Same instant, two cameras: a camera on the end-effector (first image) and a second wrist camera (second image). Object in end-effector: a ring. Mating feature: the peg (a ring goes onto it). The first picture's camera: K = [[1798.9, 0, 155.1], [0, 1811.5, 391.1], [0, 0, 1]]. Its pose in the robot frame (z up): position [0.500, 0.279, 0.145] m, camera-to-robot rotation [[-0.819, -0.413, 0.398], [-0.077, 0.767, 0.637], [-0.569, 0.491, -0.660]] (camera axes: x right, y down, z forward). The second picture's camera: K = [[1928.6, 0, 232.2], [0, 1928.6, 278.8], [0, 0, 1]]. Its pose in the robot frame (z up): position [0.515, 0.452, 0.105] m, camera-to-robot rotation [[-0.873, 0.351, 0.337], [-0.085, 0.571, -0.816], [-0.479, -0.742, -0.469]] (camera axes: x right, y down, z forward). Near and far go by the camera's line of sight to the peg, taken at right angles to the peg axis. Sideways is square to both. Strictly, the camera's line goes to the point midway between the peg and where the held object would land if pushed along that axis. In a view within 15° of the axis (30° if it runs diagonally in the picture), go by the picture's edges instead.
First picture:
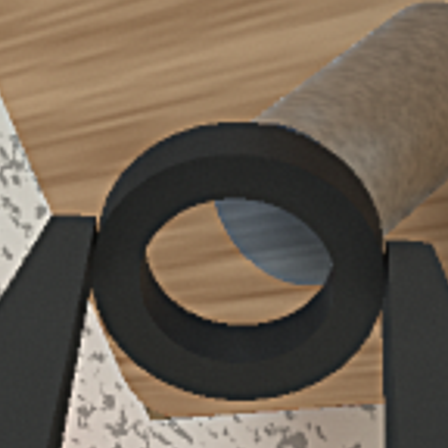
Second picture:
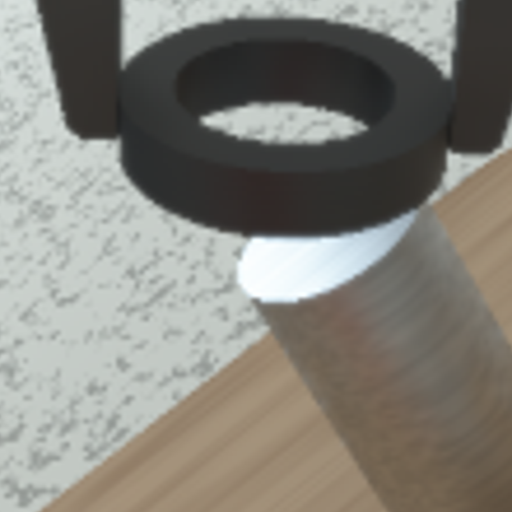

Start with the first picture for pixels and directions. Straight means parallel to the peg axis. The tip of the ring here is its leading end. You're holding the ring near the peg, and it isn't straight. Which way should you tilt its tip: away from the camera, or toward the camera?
toward

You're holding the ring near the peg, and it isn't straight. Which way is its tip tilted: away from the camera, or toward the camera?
away
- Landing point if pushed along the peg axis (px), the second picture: (329, 233)
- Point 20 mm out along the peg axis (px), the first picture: (125, 338)
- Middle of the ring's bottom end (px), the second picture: (282, 155)
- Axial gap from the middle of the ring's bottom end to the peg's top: 6 mm
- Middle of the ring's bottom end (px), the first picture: (239, 246)
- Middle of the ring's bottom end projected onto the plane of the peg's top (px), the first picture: (286, 208)
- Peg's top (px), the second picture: (328, 232)
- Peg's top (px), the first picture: (286, 206)
